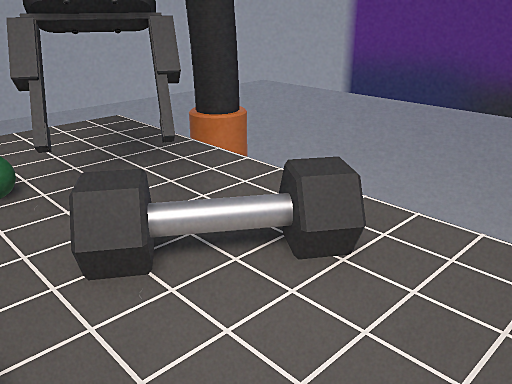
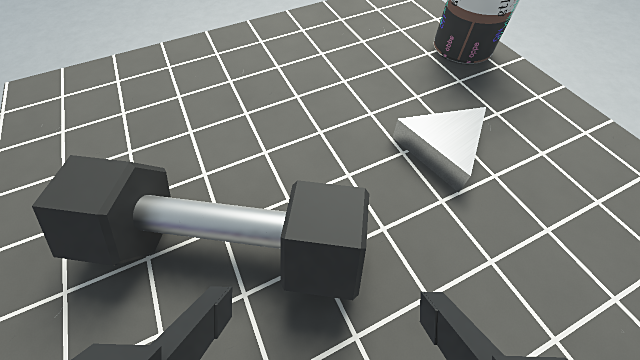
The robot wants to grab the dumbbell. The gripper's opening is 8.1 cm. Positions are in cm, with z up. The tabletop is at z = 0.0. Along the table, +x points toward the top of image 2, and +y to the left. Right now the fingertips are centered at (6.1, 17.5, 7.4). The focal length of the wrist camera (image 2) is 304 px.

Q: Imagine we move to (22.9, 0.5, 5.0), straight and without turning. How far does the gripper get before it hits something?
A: About 6.3 cm
